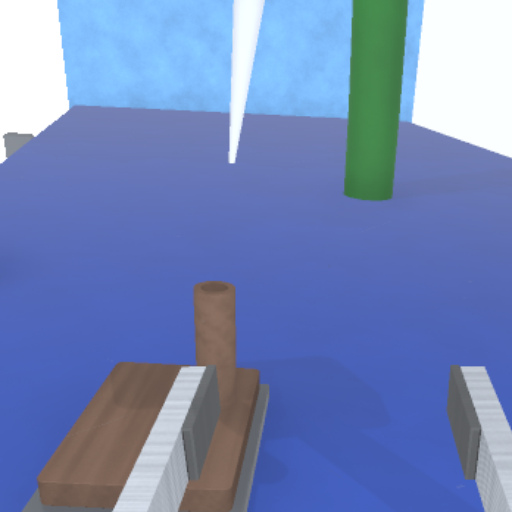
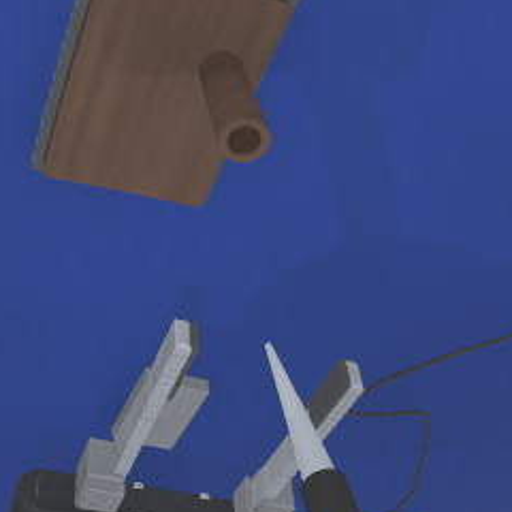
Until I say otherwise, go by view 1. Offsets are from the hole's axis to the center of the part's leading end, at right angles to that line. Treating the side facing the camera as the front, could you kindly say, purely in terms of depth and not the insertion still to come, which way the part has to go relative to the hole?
Toward the back

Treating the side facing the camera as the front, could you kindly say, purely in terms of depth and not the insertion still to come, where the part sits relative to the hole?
In front of it

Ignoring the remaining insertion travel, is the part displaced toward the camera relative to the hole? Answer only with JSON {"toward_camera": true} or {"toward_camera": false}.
{"toward_camera": true}

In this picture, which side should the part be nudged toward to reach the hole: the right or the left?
It should be nudged toward the left.

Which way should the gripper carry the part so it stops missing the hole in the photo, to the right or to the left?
It should carry it to the left.

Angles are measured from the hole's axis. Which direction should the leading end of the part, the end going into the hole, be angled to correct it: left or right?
right

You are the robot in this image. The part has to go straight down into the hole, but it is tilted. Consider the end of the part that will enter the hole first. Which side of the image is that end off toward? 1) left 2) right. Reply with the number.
1

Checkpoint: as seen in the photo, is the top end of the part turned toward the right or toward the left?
right
